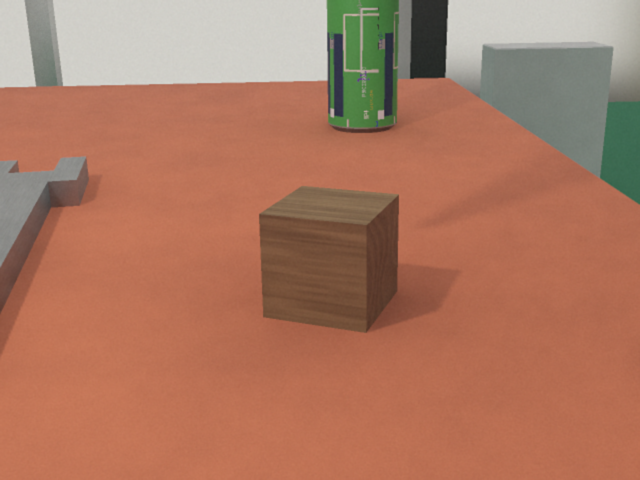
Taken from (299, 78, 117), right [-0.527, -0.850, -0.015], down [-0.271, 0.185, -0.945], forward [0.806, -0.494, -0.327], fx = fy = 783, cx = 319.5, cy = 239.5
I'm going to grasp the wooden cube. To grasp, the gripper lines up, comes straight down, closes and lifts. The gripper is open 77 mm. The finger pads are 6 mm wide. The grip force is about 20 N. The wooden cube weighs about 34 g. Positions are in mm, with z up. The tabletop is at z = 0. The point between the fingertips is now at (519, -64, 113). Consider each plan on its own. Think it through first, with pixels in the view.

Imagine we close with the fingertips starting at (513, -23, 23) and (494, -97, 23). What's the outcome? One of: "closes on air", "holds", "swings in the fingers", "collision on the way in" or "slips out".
Open fingertips: (240, 276) and (455, 248)
Their height above the table: 23 mm
Way in: clear.
The fingers overlap it by 15 mm from their tips.
They meet a corner or a slope.
That's too steep for friction to hold.
Answer: slips out

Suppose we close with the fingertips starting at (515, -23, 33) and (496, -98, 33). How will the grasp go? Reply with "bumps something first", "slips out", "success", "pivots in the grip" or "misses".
Open fingertips: (236, 246) and (454, 221)
Their height above the table: 33 mm
Way in: clear.
The fingers overlap it by 6 mm from their tips.
They meet a corner or a slope.
That's too steep for friction to hold.
Answer: slips out

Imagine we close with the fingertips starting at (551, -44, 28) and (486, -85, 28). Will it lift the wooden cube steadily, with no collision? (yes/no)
Open fingertips: (246, 221) and (445, 249)
Their height above the table: 28 mm
Way in: clear.
The fingers overlap it by 11 mm from their tips.
Width at the pads: 38 mm
Once gripped, the pads press on it about 5° from head-on.
Weight: about 34 g
Center of mass: (332, 254), 1 mm horizontally from the middle of where it's gripped
The pads can hold that.
Answer: yes

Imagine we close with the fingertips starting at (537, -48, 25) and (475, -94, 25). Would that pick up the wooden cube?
Open fingertips: (272, 237) and (484, 261)
Their height above the table: 25 mm
Way in: clear.
The fingers overlap it by 14 mm from their tips.
Width at the pads: 37 mm
Once gripped, the pads press on it head-on.
Weight: about 34 g
Center of mass: (332, 254), 4 mm horizontally from the middle of where it's gripped
The pads can hold that.
Answer: Yes
